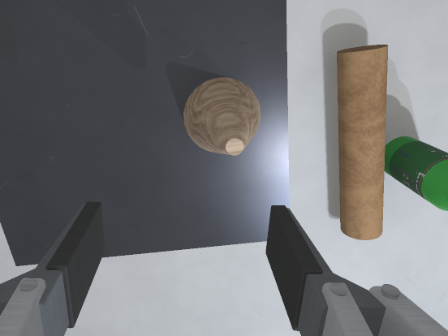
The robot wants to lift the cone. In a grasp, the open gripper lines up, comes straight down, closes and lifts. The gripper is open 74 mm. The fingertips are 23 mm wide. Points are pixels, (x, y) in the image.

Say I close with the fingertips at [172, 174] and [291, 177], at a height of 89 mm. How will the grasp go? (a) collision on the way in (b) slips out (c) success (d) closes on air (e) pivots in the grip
d
